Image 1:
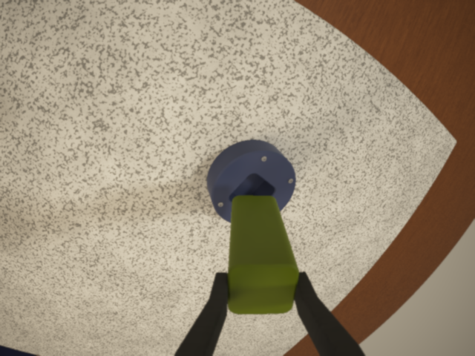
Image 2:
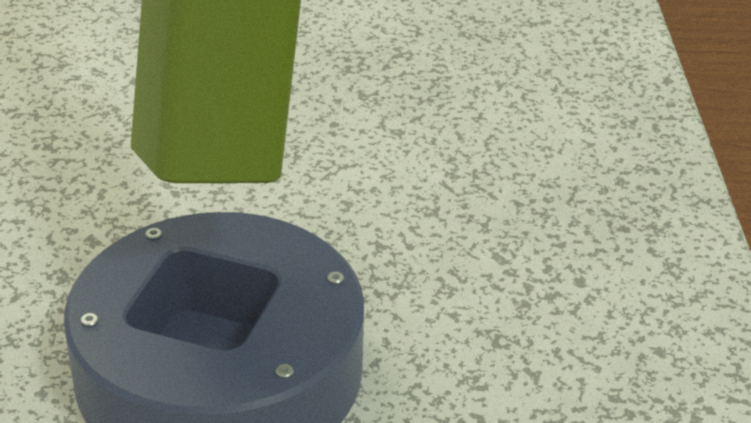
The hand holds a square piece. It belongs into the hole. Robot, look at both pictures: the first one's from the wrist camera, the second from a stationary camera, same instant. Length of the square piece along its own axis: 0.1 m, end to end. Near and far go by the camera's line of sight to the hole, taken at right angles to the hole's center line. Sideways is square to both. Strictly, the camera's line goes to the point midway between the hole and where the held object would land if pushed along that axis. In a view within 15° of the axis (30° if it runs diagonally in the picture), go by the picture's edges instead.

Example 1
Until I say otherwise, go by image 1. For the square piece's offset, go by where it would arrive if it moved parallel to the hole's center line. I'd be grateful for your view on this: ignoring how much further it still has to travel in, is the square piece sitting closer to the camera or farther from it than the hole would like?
closer
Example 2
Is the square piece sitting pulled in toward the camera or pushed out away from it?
Pulled in toward the camera, 11.6 mm.
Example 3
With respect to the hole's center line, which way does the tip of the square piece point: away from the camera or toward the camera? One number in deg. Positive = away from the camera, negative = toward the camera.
20
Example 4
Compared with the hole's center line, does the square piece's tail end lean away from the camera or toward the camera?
Toward
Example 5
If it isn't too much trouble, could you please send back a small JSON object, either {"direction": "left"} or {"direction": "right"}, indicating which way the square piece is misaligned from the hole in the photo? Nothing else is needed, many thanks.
{"direction": "left"}
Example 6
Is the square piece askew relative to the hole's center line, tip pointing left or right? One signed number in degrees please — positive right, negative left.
8
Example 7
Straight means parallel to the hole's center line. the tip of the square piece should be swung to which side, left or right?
left
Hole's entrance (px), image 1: (252, 194)
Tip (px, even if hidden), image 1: (253, 215)
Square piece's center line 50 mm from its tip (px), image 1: (257, 245)
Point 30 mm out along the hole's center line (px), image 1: (262, 212)
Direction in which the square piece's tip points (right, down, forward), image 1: [0.01, -0.31, 0.95]
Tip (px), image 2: (204, 164)
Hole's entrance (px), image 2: (203, 296)
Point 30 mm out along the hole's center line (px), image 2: (198, 220)
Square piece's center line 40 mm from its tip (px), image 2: (217, 32)
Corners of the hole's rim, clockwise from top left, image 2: (173, 244), (284, 271), (236, 352), (117, 321)
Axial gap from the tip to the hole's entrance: 39.6 mm
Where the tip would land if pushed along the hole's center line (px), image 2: (211, 265)
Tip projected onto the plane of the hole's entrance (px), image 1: (241, 190)
